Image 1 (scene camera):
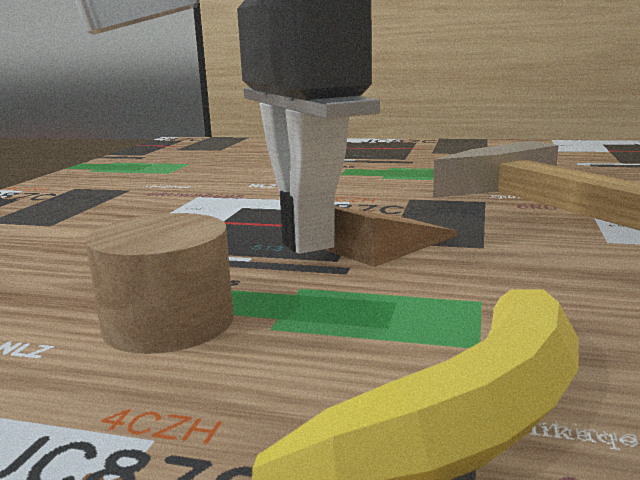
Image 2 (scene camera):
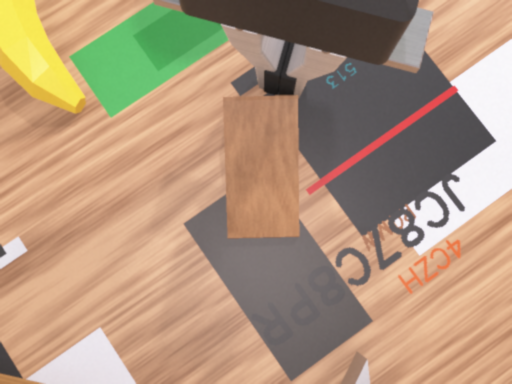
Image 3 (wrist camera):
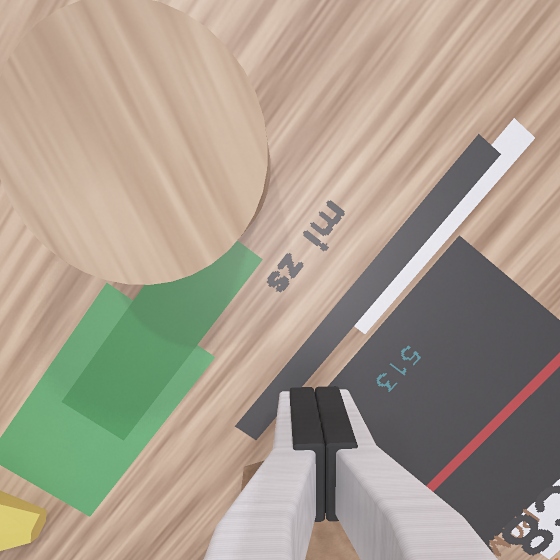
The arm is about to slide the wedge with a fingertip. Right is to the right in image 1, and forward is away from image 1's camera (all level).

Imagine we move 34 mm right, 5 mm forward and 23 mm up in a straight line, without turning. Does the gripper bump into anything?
Yes.
